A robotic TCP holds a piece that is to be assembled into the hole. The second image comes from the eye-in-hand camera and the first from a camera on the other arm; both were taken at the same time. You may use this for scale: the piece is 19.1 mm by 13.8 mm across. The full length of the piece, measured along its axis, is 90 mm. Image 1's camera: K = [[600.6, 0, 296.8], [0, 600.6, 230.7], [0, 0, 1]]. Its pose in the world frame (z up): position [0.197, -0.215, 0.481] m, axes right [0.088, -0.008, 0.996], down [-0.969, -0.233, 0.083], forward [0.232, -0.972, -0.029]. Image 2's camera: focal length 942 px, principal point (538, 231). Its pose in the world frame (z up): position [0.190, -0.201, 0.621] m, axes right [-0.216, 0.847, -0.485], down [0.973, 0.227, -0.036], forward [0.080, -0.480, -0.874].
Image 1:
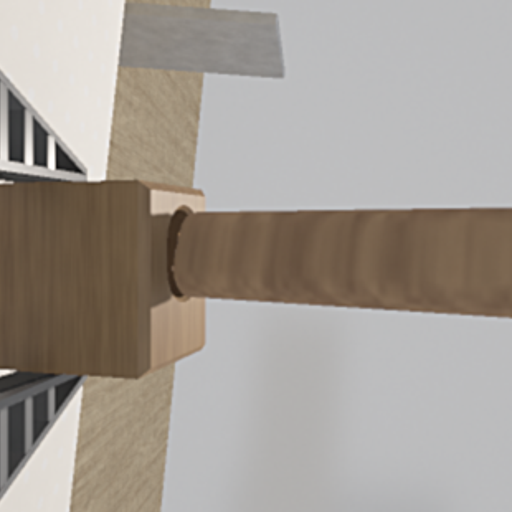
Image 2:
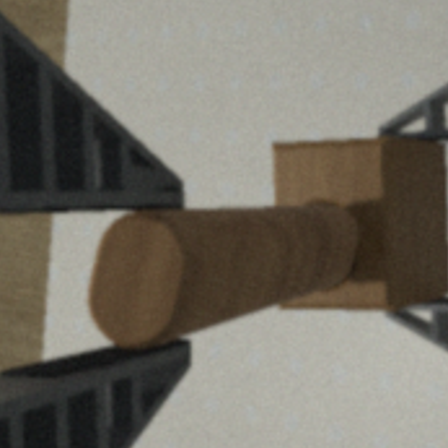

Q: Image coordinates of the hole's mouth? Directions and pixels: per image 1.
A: (184, 253)

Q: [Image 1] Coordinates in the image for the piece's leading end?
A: (191, 254)

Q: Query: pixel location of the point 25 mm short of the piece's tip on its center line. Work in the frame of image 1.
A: (291, 256)

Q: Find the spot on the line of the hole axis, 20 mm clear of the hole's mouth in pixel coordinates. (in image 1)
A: (268, 254)

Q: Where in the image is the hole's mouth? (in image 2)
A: (323, 245)

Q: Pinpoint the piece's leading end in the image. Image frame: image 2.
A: (327, 245)

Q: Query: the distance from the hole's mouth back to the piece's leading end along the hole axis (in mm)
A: 3.0

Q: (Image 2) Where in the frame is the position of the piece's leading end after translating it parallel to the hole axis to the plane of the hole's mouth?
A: (334, 245)

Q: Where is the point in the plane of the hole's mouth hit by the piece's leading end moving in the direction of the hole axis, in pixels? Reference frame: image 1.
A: (179, 254)

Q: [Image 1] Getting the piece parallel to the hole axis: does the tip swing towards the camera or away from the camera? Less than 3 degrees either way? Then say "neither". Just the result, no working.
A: Towards

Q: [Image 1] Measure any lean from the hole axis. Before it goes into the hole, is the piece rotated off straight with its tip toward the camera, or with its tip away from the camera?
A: It's rotated with its tip away from the camera.

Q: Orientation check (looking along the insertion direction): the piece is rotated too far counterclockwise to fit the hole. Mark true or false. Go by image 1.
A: False

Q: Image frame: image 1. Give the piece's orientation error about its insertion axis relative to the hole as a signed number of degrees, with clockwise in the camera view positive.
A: 16°

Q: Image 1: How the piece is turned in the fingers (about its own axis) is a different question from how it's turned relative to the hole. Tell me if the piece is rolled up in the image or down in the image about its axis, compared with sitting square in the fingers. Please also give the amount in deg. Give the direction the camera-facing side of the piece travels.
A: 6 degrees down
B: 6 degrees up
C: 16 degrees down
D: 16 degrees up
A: D

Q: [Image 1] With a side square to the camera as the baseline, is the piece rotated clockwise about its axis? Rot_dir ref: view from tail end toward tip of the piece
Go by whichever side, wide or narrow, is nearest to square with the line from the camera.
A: Yes

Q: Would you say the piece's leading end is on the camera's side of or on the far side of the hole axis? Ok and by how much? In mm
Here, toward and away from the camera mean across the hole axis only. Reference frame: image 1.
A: 2.6 mm to the camera's side

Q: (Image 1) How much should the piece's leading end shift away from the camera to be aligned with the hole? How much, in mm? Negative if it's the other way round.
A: 2.6

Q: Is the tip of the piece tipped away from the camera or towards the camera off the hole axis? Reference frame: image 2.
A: Away

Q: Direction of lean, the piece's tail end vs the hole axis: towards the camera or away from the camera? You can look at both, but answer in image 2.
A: Towards
